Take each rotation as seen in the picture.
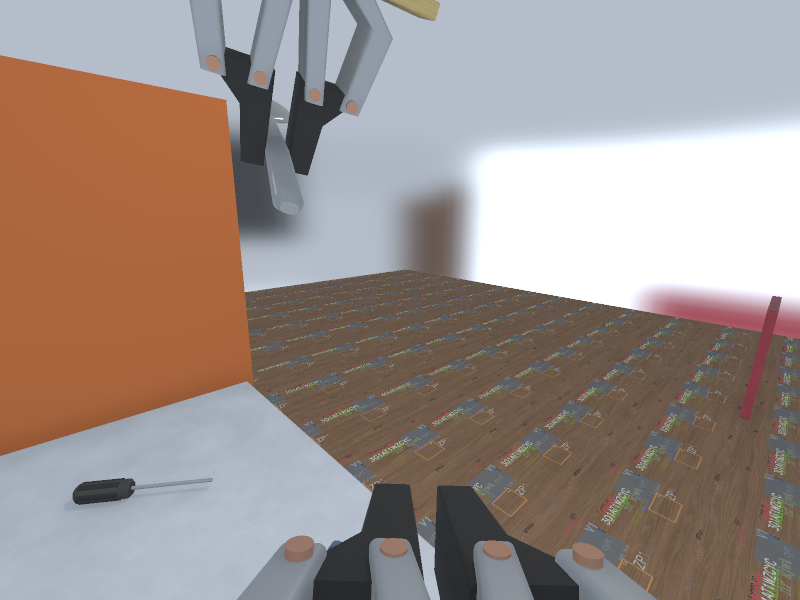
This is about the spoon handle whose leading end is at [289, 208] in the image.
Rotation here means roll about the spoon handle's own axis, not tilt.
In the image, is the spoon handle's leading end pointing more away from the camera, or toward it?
toward
